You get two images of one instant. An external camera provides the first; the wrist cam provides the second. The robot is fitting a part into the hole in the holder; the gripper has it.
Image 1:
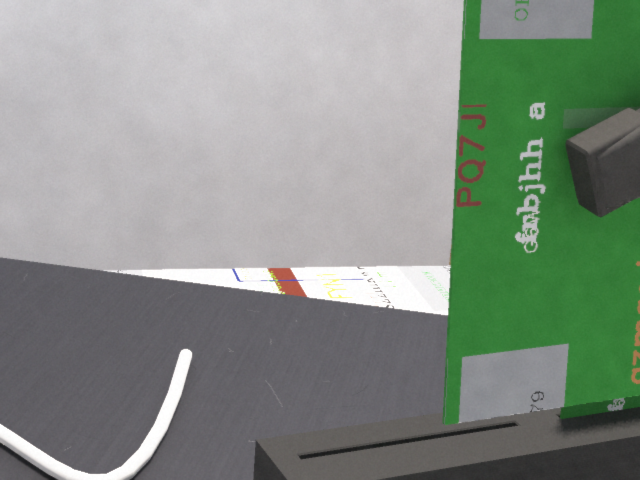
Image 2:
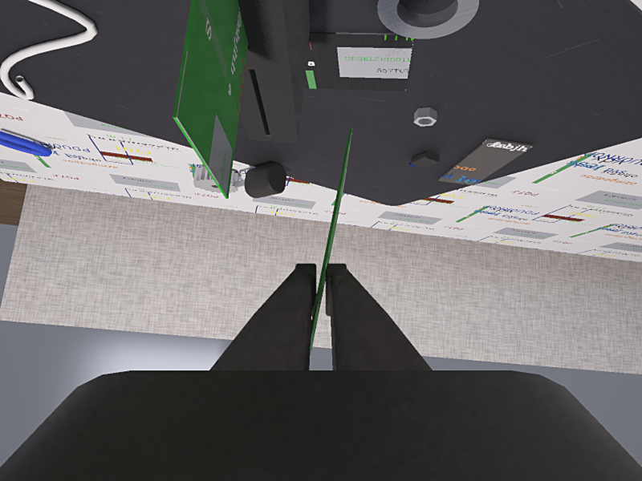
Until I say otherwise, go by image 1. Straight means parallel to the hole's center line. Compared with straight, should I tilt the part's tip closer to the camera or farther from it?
Farther from the camera.
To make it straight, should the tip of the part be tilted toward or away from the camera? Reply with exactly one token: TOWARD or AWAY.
AWAY
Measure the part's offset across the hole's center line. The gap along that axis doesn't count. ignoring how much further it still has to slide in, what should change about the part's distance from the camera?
make it farther
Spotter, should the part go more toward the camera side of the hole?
No
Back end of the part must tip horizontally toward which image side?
Right
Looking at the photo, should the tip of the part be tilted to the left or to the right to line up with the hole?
To the left.
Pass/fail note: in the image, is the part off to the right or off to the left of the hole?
Off to the right
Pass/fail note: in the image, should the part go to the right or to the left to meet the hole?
To the left
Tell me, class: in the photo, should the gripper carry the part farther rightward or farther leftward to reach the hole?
It should carry it farther leftward.
